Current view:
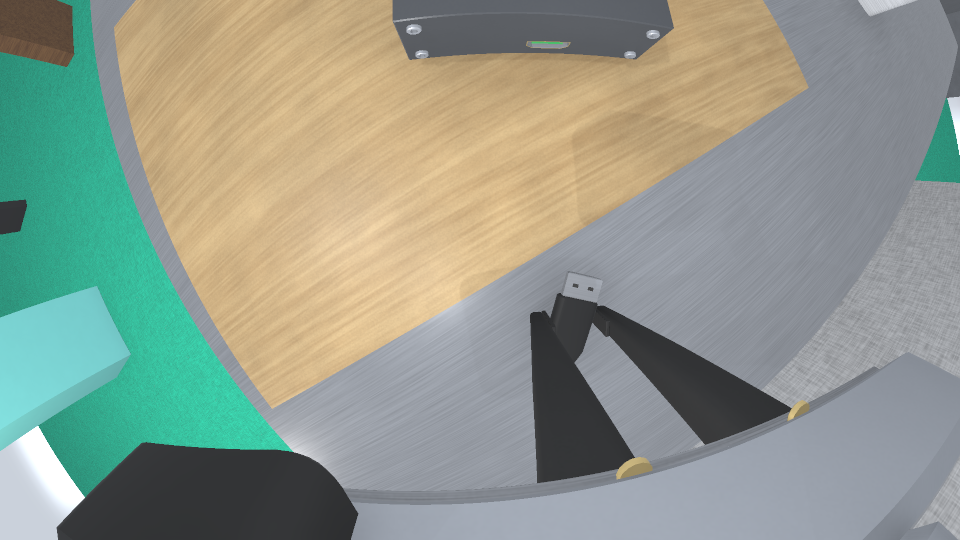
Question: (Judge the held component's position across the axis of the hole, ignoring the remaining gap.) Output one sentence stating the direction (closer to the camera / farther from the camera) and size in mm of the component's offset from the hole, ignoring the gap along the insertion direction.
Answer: The component is 10.3 mm farther from the camera.

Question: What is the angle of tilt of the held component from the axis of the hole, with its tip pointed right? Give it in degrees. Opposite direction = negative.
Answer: +16

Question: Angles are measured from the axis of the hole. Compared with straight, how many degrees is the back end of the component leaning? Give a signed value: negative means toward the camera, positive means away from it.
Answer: -5°

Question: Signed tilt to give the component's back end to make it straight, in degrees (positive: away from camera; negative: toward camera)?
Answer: +5°

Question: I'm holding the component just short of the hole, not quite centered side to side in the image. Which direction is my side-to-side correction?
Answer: Leftward.

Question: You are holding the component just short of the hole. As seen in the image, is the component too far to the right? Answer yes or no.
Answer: Yes
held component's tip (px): (584, 275)
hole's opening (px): (547, 44)
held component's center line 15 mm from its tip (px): (573, 312)
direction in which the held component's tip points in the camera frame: [0.22, -0.96, -0.17]
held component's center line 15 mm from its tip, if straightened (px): (584, 313)
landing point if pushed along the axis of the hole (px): (568, 54)
